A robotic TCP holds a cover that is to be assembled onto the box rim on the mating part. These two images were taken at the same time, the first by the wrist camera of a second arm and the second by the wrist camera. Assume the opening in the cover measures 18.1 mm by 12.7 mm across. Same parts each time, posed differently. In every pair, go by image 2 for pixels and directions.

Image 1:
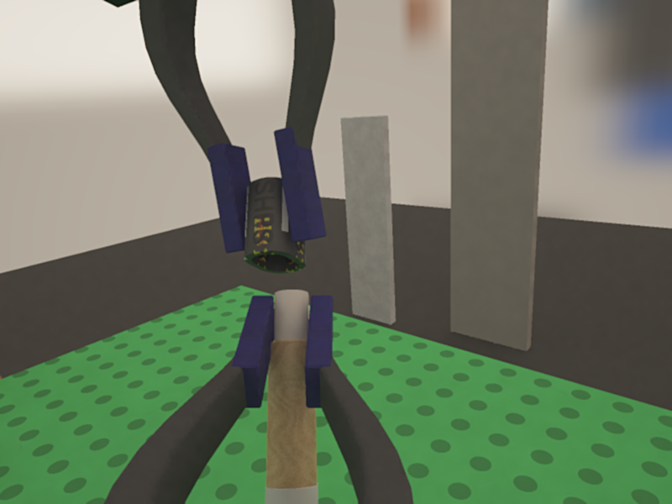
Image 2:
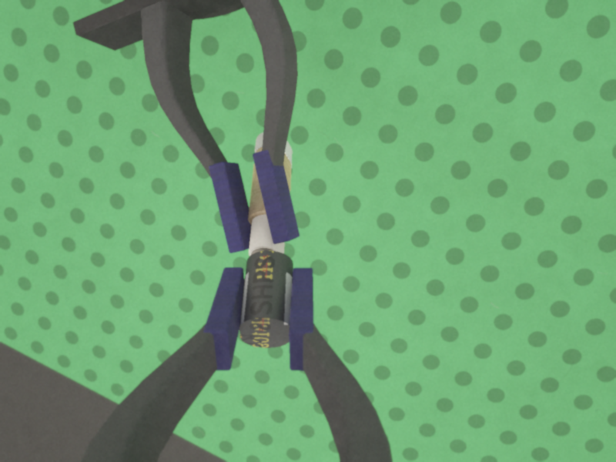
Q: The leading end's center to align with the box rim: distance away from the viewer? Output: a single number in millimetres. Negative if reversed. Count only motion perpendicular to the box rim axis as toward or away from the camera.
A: +8.0
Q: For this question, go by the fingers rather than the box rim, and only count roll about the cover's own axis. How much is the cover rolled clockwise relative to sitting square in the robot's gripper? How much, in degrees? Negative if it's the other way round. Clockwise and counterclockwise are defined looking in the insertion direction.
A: +5
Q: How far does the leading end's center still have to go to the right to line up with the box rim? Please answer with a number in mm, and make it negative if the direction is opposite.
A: -1.6
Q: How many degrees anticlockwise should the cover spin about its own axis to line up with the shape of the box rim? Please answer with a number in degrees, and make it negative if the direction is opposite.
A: +27
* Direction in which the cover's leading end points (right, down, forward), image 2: [0.00, -0.78, 0.62]

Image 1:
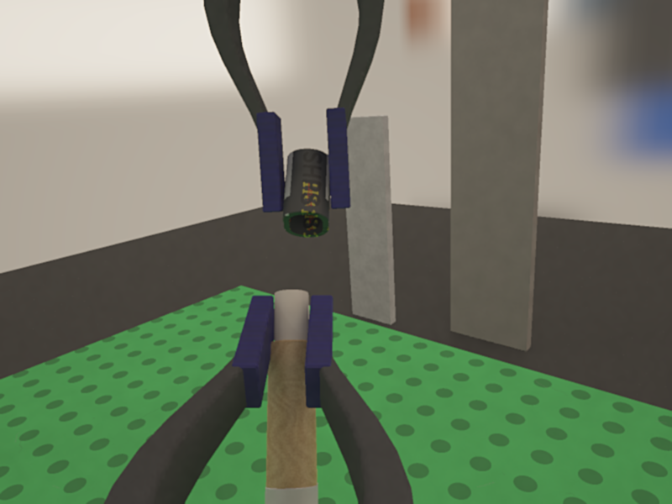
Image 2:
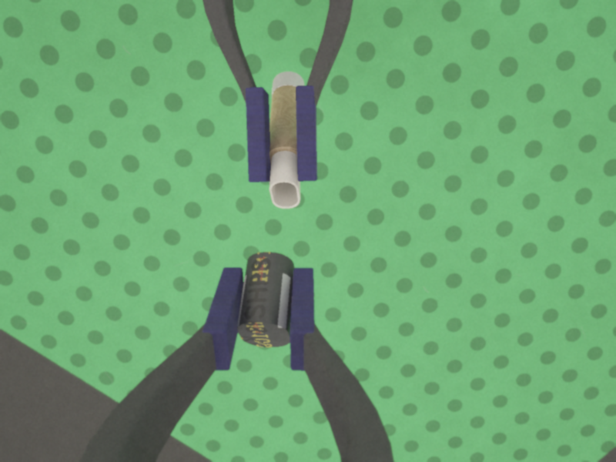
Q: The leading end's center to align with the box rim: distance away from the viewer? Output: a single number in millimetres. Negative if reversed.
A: -8.0
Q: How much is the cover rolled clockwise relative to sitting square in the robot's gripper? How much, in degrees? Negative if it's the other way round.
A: -5
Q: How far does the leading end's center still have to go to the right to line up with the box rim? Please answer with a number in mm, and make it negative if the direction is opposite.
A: +3.5
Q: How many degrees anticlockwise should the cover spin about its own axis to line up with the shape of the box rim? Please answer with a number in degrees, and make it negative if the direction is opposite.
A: 0
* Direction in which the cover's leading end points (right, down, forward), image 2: [0.05, -0.82, 0.56]

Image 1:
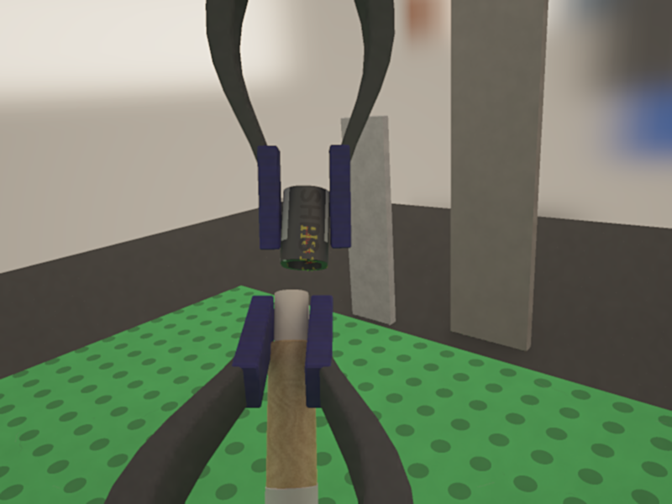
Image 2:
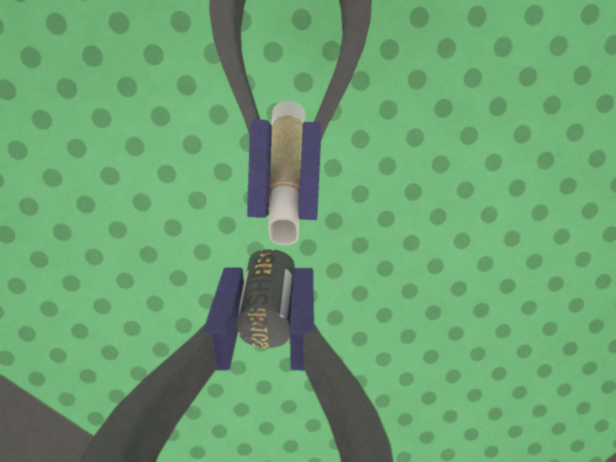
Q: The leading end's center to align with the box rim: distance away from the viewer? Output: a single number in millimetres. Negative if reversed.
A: -6.5
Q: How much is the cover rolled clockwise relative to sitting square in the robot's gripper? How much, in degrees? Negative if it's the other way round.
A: 0
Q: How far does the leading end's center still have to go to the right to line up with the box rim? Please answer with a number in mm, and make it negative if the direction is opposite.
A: +3.6
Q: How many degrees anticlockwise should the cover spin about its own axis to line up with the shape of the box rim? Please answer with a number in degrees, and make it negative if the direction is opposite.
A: 0
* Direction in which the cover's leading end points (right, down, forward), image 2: [0.05, -0.69, 0.72]

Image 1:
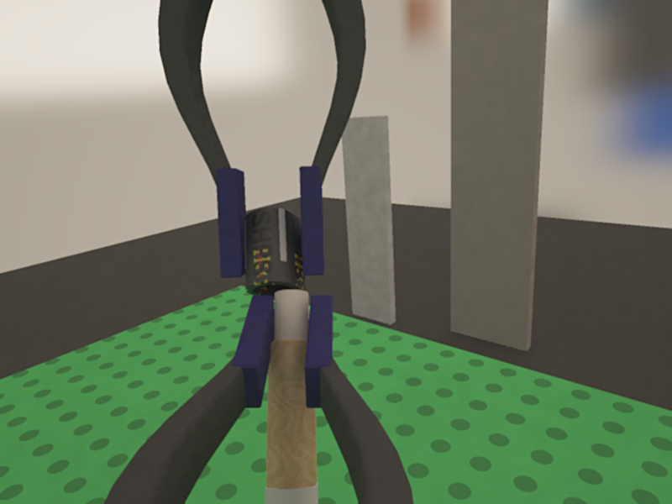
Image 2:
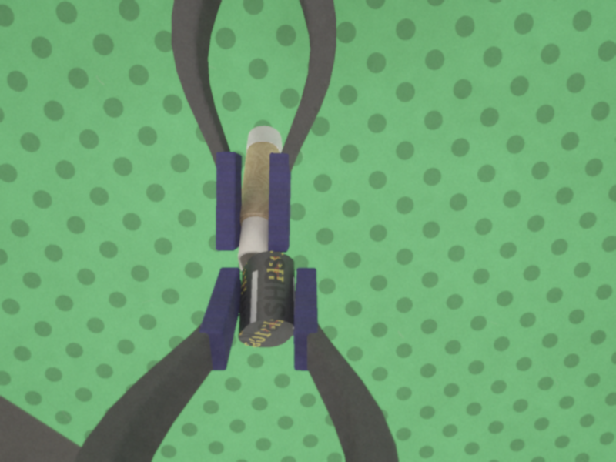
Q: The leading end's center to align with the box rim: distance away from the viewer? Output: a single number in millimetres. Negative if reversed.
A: +0.8
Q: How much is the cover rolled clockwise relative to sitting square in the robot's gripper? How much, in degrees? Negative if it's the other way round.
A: +27
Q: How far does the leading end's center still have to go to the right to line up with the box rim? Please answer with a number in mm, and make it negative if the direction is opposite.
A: -5.2
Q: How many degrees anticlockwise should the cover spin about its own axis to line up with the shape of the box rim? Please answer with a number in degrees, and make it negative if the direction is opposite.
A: +28
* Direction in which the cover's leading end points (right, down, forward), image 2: [-0.04, -0.80, 0.60]

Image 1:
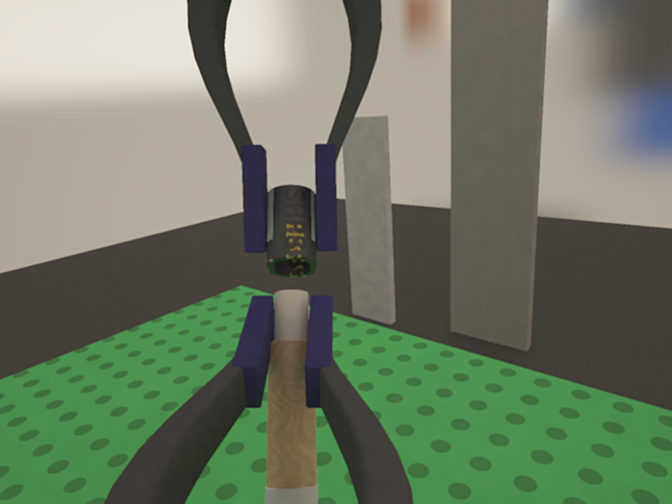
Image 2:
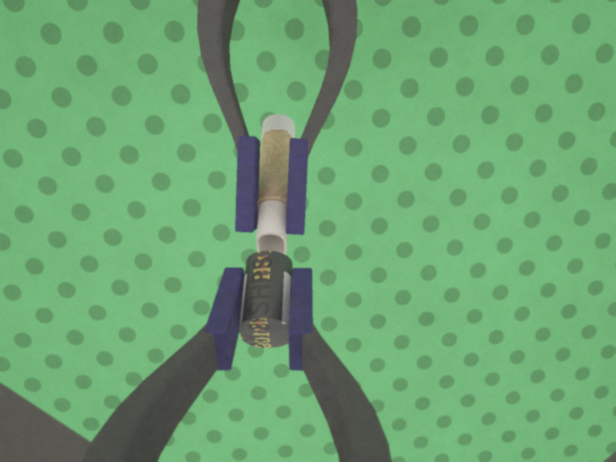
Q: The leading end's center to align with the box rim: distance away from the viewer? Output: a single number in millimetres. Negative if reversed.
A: 0.0
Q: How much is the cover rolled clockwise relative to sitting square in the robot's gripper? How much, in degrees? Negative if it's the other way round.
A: 0
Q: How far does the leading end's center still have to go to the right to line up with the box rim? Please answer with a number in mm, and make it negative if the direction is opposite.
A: 0.0
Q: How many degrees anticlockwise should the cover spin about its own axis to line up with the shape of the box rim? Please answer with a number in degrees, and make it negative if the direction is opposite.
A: 0
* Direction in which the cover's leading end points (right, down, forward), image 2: [0.00, -0.78, 0.62]
